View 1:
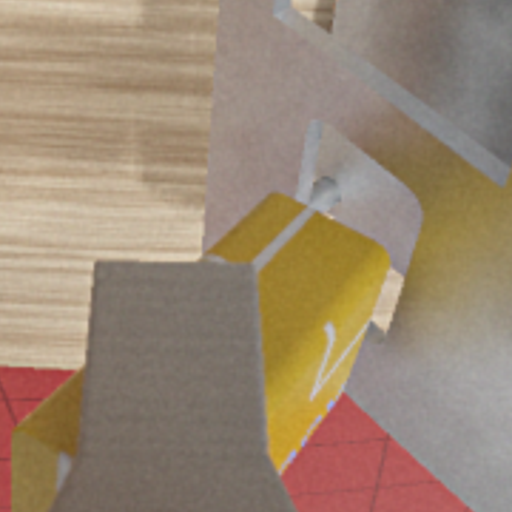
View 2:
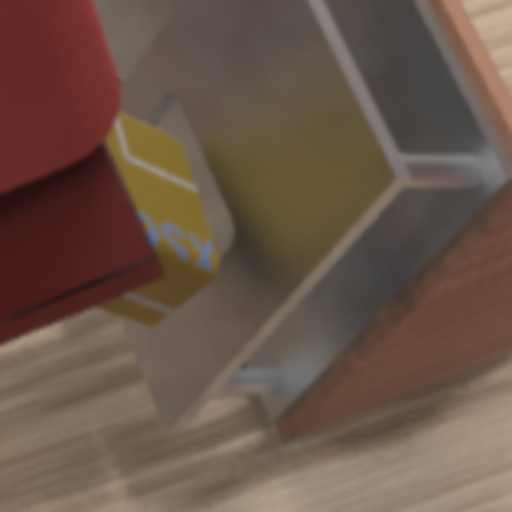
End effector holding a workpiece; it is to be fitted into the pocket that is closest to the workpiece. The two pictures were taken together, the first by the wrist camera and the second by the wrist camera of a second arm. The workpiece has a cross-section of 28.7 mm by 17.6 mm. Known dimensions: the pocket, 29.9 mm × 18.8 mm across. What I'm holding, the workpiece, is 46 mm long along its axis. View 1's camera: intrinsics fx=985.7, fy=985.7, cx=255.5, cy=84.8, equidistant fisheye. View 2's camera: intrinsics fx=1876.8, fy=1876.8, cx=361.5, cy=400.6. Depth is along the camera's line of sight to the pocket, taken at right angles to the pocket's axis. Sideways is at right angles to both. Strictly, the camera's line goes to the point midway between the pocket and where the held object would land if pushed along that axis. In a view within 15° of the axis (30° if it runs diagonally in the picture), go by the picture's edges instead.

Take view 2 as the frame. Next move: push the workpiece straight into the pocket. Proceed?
Not yet. Tilt the workpiece's rear end 18° down in the image and 7° away from the camera, pivoting on its leading end. Shift the workpiece 6.2 mm up in the image and 4.6 mm away from the camera. Then push it straight in.
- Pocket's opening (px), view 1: (347, 238)
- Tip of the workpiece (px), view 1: (305, 300)
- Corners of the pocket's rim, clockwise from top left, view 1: (310, 109), (427, 203), (380, 352), (284, 265)
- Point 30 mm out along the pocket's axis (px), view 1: (155, 365)
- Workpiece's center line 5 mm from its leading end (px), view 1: (286, 322)
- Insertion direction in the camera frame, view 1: [0.75, -0.39, 0.54]
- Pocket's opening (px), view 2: (177, 194)
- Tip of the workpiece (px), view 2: (163, 232)
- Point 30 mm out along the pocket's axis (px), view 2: (18, 193)
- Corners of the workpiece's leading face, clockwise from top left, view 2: (108, 195), (180, 133), (223, 273), (146, 334)
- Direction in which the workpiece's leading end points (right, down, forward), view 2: [0.63, 0.23, 0.74]
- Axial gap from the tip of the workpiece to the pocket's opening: 6.1 mm
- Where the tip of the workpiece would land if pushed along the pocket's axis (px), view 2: (194, 232)
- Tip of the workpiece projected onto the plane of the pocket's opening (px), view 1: (339, 276)
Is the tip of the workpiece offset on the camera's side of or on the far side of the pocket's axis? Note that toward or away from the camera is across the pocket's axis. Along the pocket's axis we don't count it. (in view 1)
Far side
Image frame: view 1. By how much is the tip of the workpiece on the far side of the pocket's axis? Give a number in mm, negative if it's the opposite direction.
7.0
